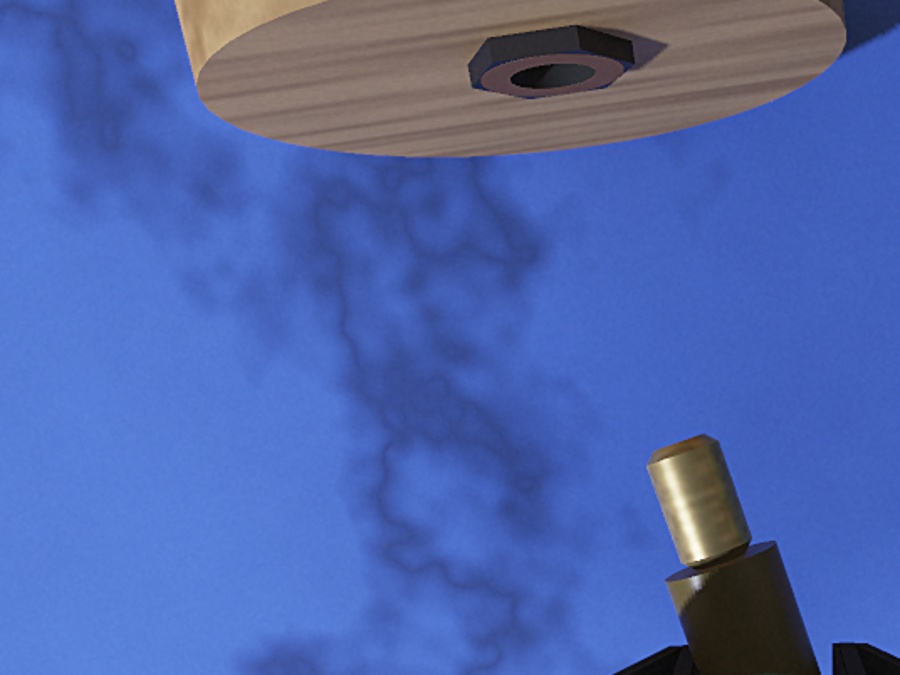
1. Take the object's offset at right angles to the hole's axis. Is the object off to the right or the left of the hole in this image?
The right
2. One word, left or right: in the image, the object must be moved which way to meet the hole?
left
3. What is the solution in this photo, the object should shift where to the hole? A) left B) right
A
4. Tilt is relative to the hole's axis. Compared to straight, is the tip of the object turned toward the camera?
No
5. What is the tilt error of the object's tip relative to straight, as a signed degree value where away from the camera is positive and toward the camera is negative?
+5°
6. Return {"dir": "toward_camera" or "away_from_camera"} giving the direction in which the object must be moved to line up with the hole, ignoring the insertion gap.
{"dir": "away_from_camera"}
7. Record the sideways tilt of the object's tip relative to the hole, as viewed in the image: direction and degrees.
Left, 11°
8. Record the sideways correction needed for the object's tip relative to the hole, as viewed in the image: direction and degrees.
Right, 11°
